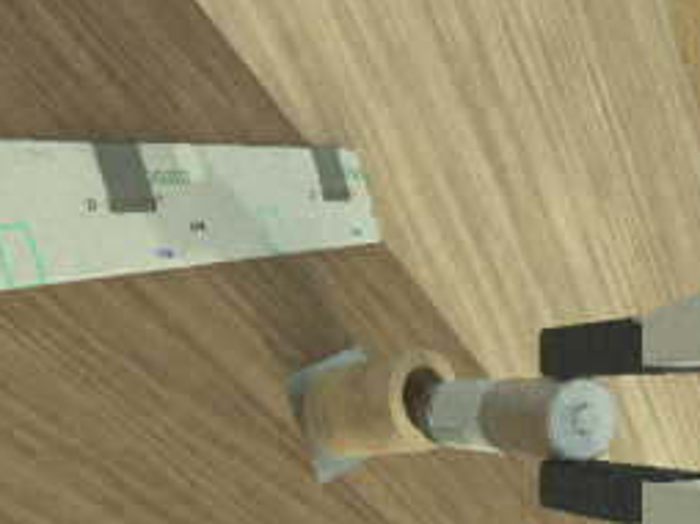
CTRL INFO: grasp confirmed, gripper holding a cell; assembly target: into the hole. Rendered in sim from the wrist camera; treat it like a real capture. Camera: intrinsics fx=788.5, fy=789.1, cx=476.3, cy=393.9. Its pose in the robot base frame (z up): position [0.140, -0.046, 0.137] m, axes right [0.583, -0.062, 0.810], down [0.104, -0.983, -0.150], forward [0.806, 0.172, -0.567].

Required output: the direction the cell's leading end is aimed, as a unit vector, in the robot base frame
[0.41, 0.18, -0.89]

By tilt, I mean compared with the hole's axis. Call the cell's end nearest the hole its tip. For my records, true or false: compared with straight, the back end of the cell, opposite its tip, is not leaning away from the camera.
True

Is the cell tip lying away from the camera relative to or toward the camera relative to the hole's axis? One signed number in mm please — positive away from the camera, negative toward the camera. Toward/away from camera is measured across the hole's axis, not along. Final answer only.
2

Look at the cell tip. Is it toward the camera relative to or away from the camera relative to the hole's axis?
Away

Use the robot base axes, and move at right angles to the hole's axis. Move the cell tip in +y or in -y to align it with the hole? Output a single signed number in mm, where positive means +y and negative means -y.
3

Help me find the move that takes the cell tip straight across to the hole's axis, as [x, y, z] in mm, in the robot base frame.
[-3.0, 3.1, -0.1]

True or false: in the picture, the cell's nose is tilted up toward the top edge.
True

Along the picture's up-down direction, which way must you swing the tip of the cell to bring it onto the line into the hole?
Downward
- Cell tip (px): (444, 413)
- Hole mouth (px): (426, 399)
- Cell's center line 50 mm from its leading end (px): (583, 419)
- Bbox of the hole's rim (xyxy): [402, 365, 449, 432]
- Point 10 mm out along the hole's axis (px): (460, 393)
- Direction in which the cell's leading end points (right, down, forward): [-0.49, 0.00, 0.87]
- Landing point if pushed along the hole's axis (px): (436, 414)
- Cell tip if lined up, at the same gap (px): (434, 397)
